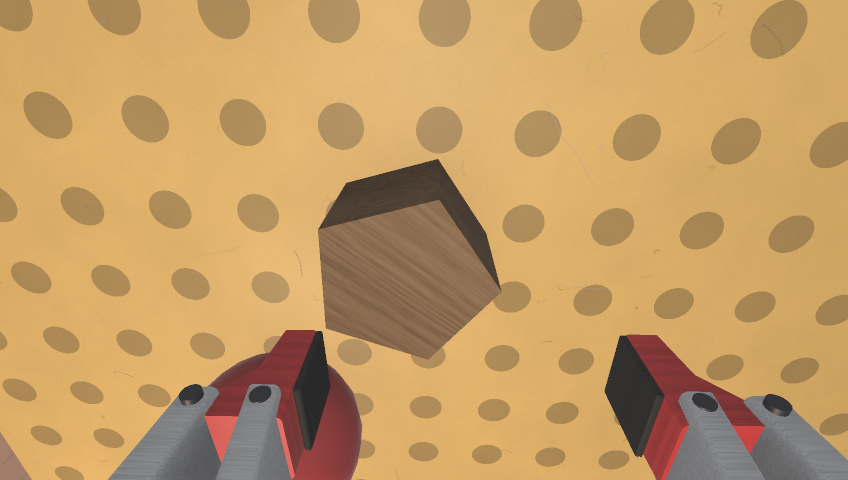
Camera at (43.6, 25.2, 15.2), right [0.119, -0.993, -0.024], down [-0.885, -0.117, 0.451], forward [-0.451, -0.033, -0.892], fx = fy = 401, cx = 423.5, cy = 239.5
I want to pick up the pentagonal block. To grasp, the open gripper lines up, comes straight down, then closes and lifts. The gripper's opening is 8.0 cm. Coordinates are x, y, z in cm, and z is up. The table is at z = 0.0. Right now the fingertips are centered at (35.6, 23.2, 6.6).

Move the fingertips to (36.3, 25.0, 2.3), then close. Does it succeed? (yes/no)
yes

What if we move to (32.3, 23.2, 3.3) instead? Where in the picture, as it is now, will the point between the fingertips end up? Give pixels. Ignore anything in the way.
(447, 364)

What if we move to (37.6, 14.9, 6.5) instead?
(785, 337)

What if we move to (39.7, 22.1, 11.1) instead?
(620, 384)
